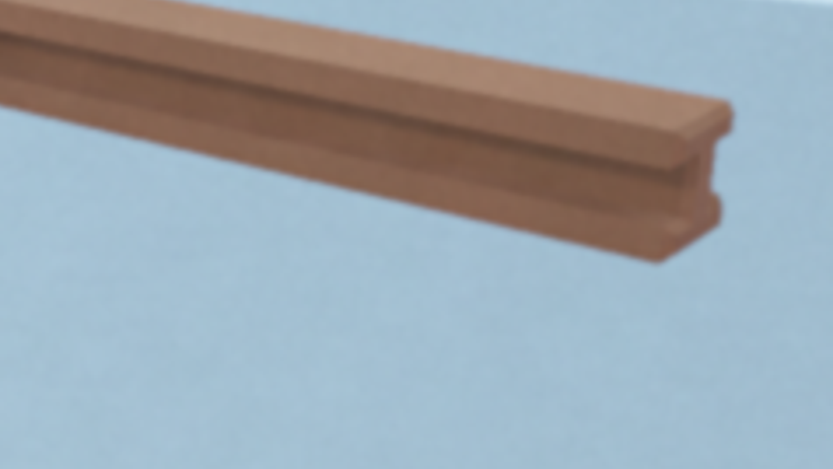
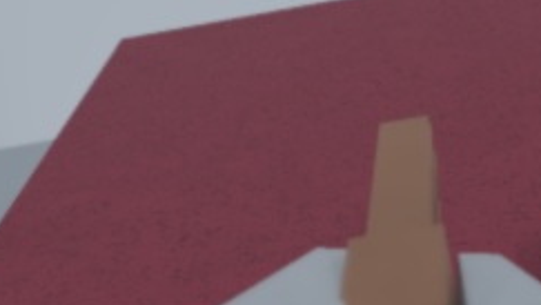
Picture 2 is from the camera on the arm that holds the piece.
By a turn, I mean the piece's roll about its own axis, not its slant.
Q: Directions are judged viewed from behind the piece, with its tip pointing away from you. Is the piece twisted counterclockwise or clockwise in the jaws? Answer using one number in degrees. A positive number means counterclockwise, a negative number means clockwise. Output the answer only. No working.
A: 12
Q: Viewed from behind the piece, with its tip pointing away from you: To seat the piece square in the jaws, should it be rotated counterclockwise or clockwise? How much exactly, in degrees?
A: Clockwise, 12 deg
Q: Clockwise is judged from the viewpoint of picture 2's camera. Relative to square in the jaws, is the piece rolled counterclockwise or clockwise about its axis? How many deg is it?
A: Counterclockwise, 12 deg
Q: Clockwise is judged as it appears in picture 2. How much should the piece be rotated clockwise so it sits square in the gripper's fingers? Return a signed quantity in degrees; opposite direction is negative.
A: 12
